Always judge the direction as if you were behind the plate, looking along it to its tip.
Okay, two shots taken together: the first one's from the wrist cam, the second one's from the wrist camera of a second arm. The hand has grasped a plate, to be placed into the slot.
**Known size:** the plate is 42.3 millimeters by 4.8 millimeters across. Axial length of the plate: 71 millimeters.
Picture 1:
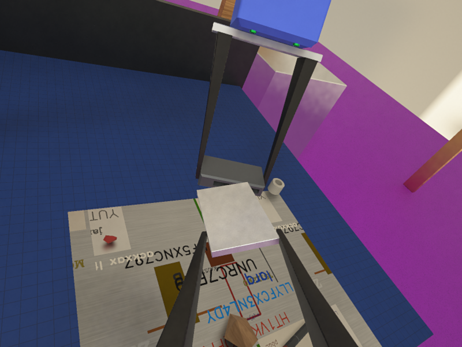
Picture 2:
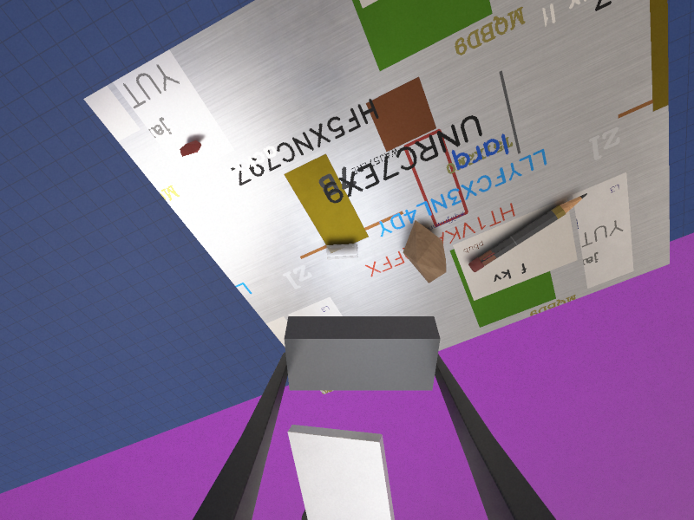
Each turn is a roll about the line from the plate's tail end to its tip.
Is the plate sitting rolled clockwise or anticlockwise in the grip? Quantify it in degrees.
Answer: anticlockwise, 1°
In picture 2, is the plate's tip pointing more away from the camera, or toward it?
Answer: toward
